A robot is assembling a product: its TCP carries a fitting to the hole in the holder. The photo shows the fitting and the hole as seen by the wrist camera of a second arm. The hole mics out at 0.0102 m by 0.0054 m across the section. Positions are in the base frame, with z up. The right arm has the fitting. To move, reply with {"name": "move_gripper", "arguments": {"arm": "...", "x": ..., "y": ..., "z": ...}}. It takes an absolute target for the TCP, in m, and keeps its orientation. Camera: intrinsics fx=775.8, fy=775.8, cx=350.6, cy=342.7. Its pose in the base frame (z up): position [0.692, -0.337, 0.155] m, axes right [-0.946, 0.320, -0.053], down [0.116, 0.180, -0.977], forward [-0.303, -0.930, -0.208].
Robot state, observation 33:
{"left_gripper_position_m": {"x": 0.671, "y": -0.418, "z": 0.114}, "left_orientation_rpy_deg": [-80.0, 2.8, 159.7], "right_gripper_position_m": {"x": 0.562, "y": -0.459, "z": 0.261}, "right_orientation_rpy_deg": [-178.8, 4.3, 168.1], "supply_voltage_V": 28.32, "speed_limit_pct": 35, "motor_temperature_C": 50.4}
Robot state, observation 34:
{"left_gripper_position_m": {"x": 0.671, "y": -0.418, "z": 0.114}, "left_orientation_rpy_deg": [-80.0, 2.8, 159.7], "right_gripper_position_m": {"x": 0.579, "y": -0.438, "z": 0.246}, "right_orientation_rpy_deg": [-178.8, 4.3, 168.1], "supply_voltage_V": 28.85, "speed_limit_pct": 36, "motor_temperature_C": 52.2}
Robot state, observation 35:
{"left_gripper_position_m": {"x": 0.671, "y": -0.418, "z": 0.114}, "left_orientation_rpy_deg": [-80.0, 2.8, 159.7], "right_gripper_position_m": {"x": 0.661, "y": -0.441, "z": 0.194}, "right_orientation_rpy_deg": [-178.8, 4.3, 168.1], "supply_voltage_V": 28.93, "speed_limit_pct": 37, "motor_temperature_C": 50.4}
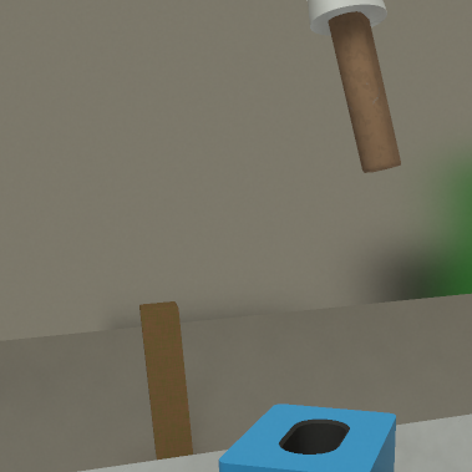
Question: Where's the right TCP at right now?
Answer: {"x": 0.661, "y": -0.441, "z": 0.194}
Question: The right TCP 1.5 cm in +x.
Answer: {"name": "move_gripper", "arguments": {"arm": "right", "x": 0.676, "y": -0.441, "z": 0.194}}
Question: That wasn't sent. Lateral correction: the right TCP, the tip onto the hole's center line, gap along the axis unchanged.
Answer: {"name": "move_gripper", "arguments": {"arm": "right", "x": 0.678, "y": -0.415, "z": 0.194}}
